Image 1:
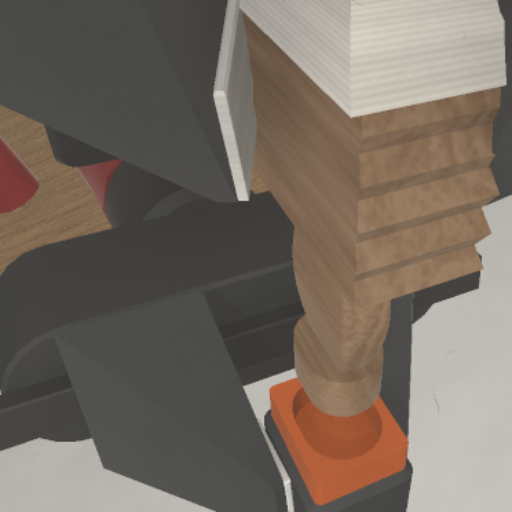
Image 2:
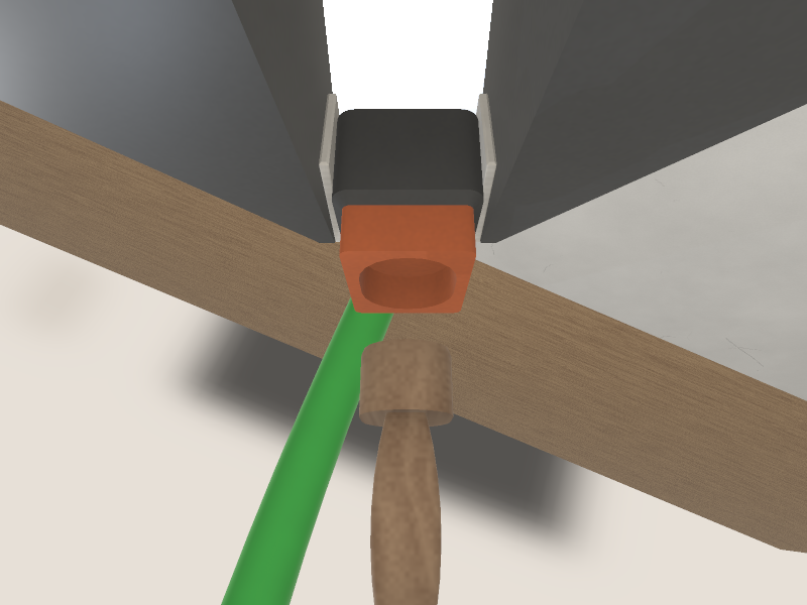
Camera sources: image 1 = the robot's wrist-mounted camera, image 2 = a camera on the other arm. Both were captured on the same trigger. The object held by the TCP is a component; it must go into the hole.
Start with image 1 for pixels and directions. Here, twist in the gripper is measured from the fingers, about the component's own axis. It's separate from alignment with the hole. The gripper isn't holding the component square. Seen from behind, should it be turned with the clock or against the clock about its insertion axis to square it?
It should be turned with the clock.
